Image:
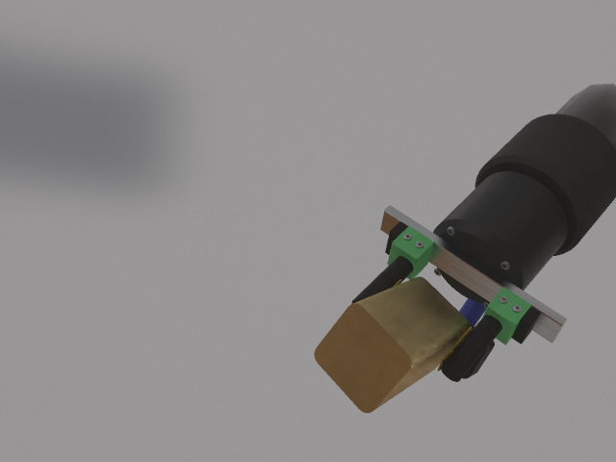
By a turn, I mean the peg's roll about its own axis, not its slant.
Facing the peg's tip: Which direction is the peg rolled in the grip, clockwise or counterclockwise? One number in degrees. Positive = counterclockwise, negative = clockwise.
-10
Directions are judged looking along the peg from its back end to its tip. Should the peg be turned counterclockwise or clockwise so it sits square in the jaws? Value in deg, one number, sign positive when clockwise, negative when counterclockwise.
10
